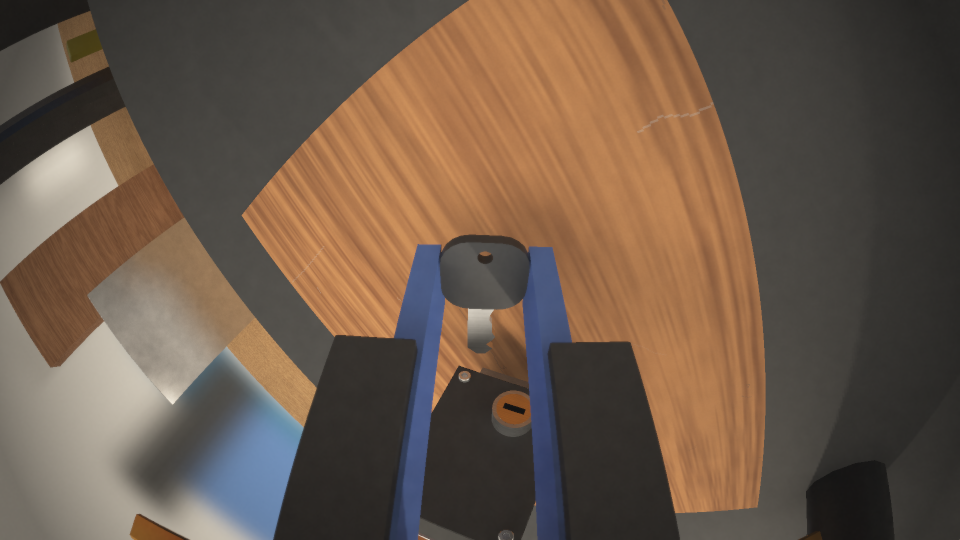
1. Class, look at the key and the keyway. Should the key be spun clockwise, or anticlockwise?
clockwise
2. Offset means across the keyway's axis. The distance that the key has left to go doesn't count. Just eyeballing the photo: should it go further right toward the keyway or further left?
It should go further right.
